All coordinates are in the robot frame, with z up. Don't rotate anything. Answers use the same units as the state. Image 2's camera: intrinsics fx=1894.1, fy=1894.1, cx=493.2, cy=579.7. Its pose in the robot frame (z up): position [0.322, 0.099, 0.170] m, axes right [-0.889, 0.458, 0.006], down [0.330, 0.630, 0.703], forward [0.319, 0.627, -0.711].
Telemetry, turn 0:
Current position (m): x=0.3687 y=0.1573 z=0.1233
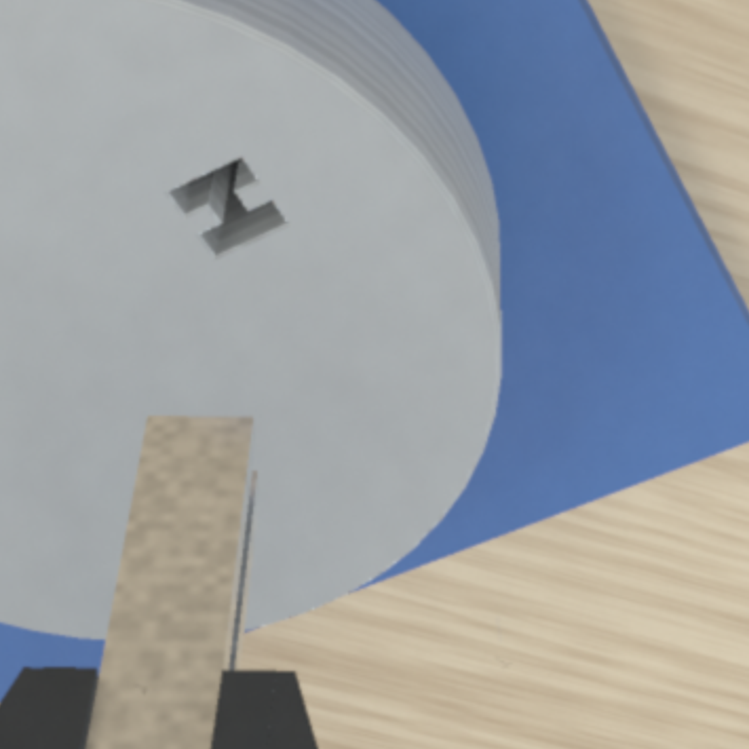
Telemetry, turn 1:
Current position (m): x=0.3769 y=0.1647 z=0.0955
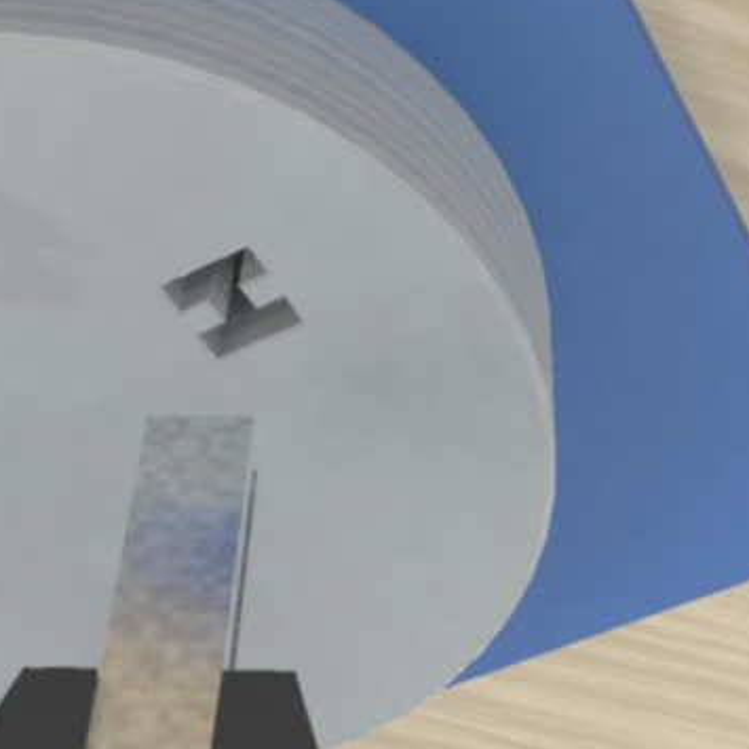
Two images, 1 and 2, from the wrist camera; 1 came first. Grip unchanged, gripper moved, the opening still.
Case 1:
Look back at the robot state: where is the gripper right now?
x=0.3769 y=0.1647 z=0.0955
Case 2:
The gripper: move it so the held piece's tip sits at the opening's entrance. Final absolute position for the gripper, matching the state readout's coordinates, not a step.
x=0.3736 y=0.1612 z=0.0846
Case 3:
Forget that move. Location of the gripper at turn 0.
x=0.3687 y=0.1573 z=0.1233
